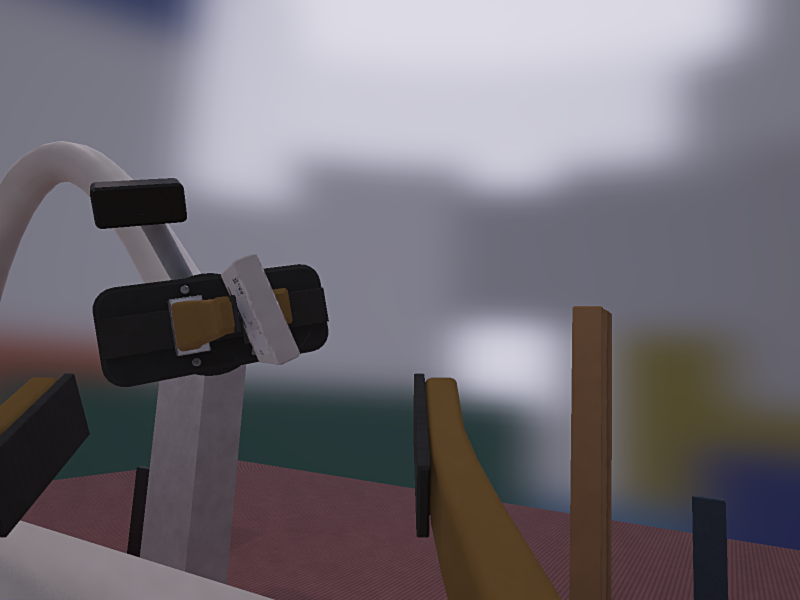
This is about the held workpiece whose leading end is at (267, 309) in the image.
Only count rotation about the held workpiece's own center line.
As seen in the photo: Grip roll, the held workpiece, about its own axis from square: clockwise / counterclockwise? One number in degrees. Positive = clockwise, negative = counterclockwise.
-14
